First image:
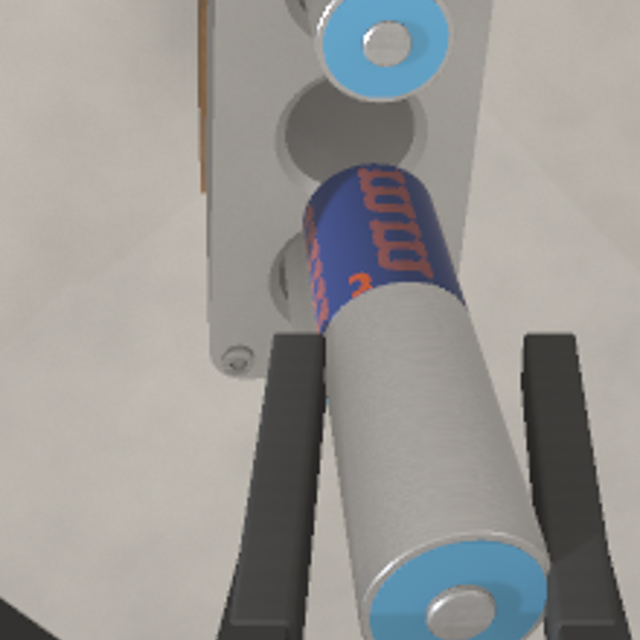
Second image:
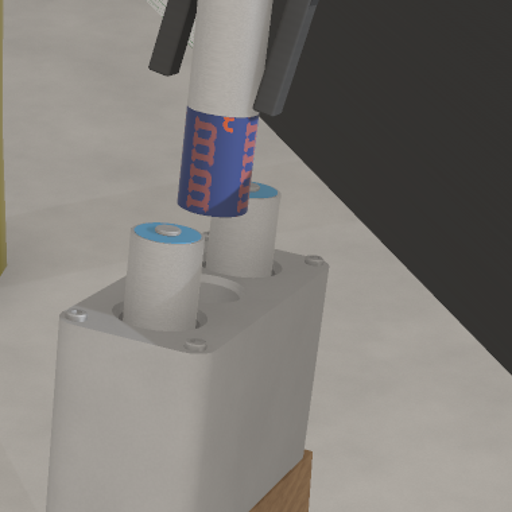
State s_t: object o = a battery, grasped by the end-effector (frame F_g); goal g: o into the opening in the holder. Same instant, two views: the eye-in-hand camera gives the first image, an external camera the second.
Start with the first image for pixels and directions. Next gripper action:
It's lined up and straight, so push it straight in.
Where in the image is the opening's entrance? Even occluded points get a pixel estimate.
[352, 137]
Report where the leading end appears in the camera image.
[368, 218]
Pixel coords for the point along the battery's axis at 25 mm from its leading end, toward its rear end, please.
[392, 322]
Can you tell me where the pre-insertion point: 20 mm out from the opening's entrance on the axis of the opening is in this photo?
[367, 200]
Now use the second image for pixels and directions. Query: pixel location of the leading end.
[212, 207]
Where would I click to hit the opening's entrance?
[201, 287]
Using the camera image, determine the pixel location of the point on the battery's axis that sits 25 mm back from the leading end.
[221, 124]
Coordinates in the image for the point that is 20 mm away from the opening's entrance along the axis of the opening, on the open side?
[208, 223]
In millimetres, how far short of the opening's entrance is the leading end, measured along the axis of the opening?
25 mm
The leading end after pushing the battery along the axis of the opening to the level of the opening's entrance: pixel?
[203, 288]
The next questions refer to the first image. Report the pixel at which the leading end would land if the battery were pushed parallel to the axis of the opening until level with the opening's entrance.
[348, 137]
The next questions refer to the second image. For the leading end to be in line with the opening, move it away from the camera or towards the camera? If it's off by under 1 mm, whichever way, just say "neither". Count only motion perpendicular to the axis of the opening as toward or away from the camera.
neither
